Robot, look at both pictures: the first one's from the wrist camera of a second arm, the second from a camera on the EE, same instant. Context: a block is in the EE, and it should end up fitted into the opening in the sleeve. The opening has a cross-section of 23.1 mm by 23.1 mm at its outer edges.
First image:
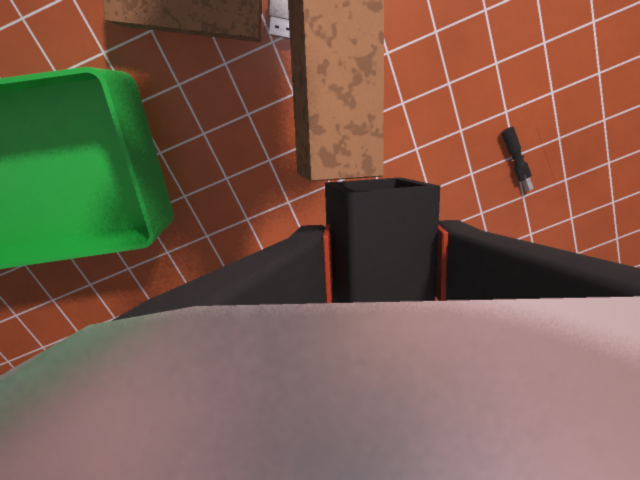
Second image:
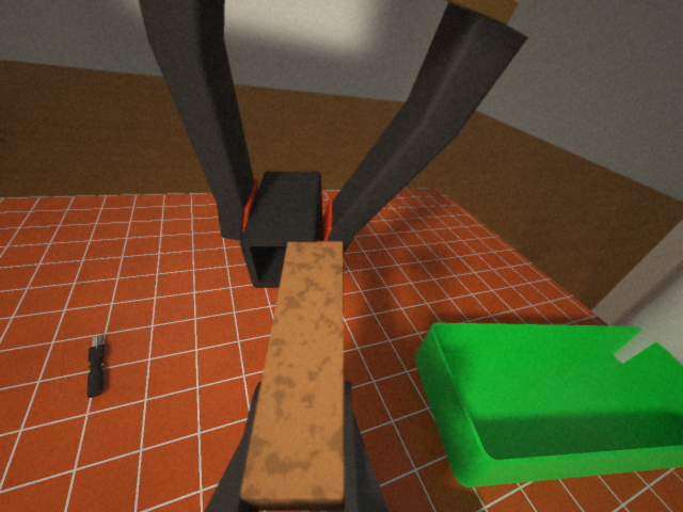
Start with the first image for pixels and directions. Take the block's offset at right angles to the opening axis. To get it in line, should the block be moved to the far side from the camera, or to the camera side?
To the far side from the camera, 12.6 mm.
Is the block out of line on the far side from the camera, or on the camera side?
On the camera side, 12.6 mm.
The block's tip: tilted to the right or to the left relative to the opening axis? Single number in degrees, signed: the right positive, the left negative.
0.0
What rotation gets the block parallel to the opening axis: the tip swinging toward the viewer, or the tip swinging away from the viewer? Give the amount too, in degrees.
0.0 degrees
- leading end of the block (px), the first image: (337, 176)
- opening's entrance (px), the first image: (378, 184)
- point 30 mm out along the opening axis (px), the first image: (378, 87)
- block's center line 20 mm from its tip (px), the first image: (335, 105)
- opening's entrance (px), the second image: (281, 265)
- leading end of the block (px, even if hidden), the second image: (317, 260)
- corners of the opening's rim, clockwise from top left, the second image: (248, 246), (306, 246), (310, 283), (259, 283)
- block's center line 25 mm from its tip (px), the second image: (312, 311)
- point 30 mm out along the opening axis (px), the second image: (269, 326)
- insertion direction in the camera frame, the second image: [0.00, -0.70, 0.71]
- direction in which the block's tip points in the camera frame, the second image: [0.00, -0.70, 0.71]
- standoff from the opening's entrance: 4.4 mm
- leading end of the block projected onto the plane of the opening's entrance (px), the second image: (317, 252)
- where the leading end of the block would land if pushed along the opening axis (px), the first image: (337, 190)
